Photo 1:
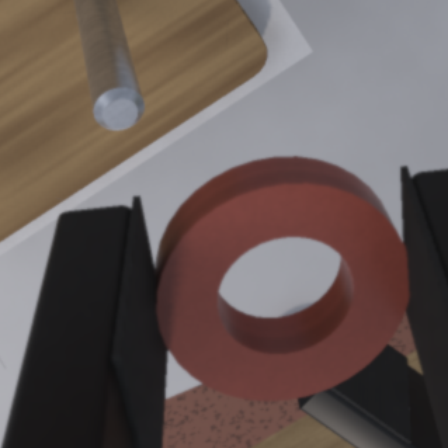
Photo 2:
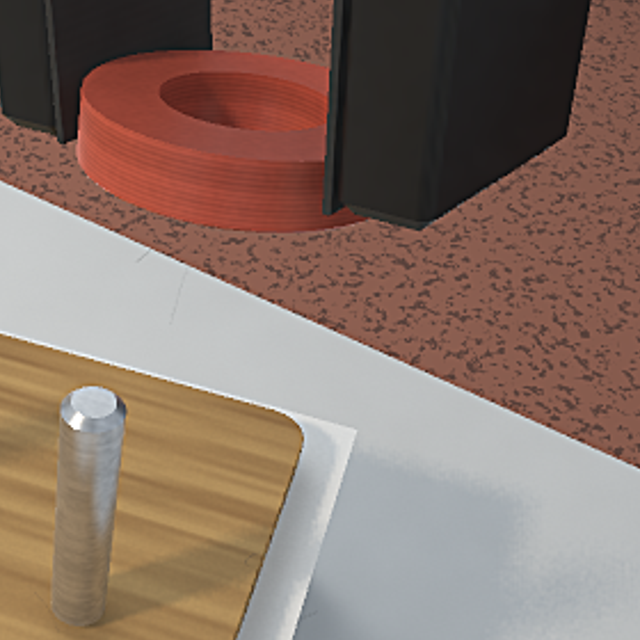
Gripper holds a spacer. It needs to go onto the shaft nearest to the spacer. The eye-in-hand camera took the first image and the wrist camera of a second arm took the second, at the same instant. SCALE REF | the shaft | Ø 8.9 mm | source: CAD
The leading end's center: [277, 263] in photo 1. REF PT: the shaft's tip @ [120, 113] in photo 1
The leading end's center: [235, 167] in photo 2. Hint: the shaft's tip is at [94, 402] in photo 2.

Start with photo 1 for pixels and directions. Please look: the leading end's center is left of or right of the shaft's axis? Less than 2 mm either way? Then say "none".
right

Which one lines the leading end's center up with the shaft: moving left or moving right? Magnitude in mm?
left, 15.5 mm

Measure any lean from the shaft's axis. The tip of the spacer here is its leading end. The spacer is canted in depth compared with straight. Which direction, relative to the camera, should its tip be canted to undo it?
Toward the camera

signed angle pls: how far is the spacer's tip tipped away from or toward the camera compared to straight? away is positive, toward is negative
+10°

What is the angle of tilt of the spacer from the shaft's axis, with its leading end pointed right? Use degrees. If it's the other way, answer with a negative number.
5

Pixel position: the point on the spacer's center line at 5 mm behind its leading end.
[283, 288]

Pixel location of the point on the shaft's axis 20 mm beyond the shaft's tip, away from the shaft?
[137, 189]

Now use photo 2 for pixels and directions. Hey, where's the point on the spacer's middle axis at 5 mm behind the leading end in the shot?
[244, 116]

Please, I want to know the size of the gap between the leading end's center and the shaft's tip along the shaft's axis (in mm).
41.7 mm

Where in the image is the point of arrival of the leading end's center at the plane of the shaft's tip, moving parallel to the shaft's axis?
[186, 460]

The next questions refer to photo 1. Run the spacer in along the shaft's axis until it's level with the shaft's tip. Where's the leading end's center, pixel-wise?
[206, 88]
